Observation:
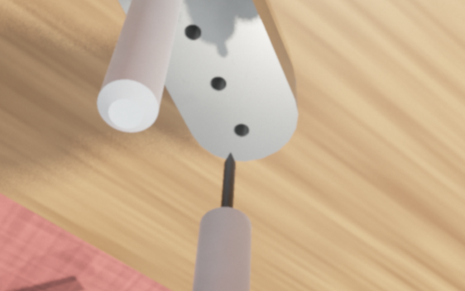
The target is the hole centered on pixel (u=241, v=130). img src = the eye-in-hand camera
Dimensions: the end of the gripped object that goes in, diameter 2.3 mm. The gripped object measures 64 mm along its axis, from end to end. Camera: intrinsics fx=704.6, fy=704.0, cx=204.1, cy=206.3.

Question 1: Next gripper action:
Move the gripped object 2.0 mm right and 10.7 mm to the far side. Then guide it straight in.
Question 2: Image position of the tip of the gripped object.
x=230, y=153
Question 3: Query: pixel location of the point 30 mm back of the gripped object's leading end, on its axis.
x=223, y=260
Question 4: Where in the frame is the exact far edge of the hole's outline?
x=241, y=136
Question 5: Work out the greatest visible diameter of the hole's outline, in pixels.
15 px
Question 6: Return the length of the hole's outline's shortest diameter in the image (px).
12 px
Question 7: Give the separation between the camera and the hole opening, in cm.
16.5 cm
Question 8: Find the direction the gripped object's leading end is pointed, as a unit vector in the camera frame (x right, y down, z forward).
[0.07, -0.65, 0.76]
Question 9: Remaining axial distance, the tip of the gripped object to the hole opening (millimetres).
23.9 mm
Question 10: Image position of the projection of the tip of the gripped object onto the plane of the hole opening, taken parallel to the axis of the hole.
x=234, y=89
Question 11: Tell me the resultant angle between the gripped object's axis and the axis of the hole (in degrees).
0°
